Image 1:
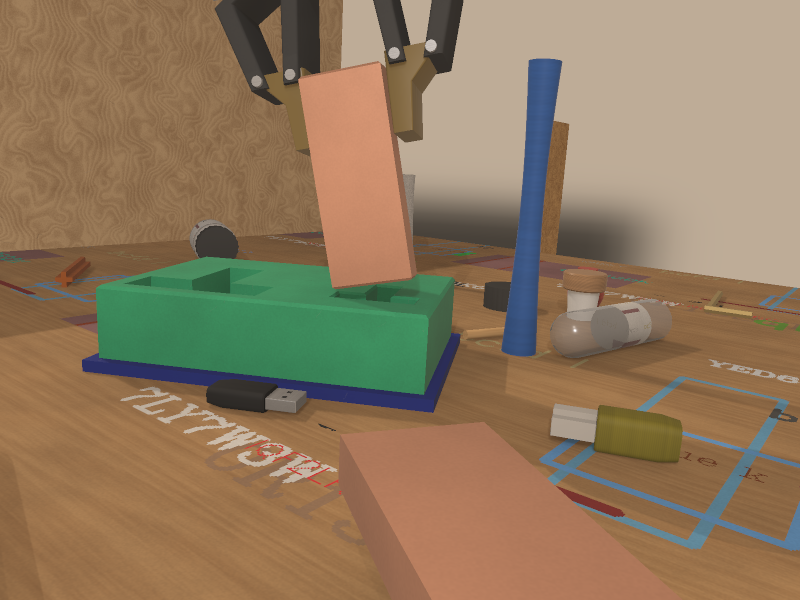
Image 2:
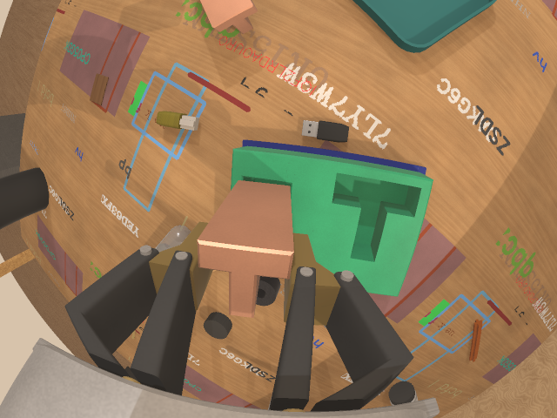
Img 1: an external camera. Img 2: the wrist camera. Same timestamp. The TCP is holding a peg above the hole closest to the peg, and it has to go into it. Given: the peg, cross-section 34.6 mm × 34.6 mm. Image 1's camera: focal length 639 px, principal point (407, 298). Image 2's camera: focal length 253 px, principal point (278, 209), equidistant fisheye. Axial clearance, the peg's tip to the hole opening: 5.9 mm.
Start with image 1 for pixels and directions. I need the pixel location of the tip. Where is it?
(381, 279)
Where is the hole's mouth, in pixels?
(381, 292)
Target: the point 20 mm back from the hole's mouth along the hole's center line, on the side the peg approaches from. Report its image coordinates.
(383, 247)
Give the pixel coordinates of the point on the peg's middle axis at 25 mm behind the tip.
(373, 223)
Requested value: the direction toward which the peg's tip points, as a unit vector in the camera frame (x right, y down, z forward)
[0.15, 0.98, 0.13]
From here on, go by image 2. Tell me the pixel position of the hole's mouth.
(264, 204)
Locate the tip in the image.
(261, 206)
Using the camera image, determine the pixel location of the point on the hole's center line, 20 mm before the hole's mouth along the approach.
(255, 213)
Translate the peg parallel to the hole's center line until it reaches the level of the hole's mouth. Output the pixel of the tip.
(264, 204)
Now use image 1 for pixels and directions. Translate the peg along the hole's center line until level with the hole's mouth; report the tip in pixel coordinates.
(381, 292)
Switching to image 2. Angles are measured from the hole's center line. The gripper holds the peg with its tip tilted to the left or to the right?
The tip is tilted to the left.
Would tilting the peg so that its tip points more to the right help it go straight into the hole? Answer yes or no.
yes
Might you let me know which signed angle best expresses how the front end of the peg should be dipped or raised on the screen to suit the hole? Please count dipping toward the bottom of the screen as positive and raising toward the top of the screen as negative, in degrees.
+3°
